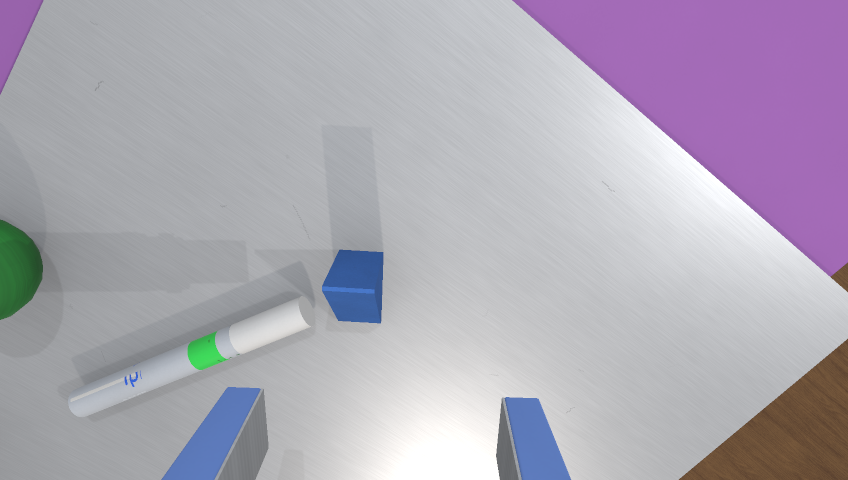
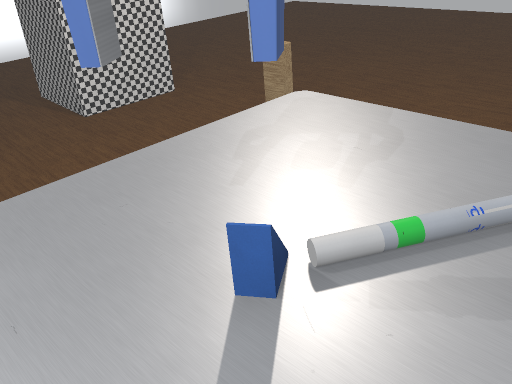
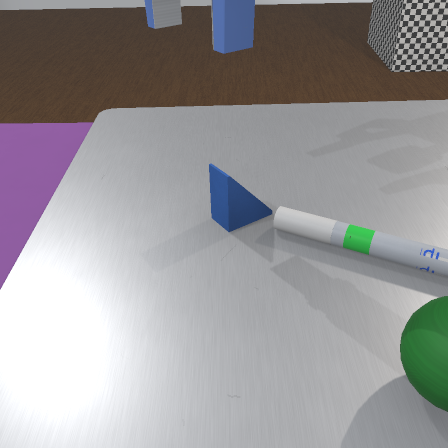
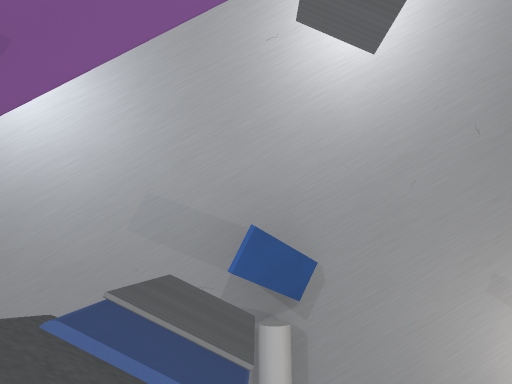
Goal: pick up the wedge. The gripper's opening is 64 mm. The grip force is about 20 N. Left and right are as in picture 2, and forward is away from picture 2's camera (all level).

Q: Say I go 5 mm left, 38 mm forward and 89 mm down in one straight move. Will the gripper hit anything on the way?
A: No.
